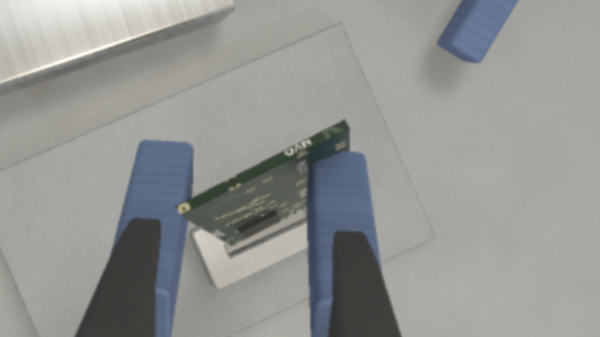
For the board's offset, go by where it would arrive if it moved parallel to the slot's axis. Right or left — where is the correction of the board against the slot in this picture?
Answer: Right
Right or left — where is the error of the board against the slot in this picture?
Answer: Left
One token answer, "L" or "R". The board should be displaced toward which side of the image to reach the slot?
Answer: R
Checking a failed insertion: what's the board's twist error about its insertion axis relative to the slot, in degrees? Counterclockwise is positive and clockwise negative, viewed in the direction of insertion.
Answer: 2°
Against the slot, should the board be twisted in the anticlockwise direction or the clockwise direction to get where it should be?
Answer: clockwise
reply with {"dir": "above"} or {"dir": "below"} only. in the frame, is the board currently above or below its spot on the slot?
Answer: {"dir": "above"}
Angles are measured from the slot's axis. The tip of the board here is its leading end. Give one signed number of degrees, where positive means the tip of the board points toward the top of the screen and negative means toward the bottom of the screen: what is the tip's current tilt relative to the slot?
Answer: -8
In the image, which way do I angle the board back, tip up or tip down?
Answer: Tip up
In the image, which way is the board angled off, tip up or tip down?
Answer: Tip down
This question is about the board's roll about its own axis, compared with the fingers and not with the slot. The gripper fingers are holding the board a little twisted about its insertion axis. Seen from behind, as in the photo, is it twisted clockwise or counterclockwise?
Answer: Counterclockwise
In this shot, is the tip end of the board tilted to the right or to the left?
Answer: It's tilted to the right.
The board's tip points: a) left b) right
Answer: b
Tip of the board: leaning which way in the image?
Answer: Right
